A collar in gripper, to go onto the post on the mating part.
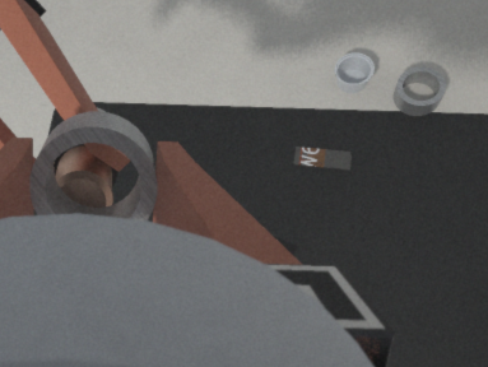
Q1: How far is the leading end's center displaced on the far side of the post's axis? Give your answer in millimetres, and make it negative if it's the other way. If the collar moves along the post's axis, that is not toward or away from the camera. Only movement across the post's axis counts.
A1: -12
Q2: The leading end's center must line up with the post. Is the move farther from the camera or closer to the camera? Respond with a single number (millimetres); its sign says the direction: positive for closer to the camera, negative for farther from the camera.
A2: -12
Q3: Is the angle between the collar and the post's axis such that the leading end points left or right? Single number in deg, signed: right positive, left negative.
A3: 2
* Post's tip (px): (81, 202)
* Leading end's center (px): (96, 167)
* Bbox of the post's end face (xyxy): [55, 178, 106, 225]
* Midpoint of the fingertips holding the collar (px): (94, 180)
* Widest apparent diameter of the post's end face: 50 px
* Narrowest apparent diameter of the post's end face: 47 px
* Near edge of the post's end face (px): (83, 178)
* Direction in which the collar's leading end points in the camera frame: [0.04, -0.33, 0.94]
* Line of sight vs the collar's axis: 18°
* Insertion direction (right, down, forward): [0.01, -0.33, 0.94]
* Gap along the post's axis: 1 mm
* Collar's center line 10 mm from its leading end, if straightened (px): (95, 178)
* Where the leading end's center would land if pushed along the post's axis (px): (96, 166)
